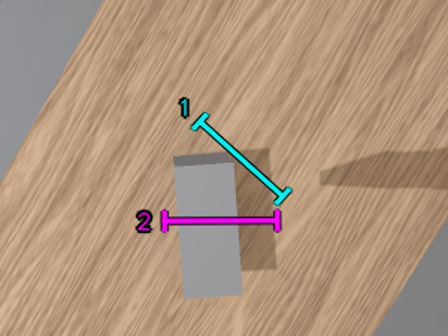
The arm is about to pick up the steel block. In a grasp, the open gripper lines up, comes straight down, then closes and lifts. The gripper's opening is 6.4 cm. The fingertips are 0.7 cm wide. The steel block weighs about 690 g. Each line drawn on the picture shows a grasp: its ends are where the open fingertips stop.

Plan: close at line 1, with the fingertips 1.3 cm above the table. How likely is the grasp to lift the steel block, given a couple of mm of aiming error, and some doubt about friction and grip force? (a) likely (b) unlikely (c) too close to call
b
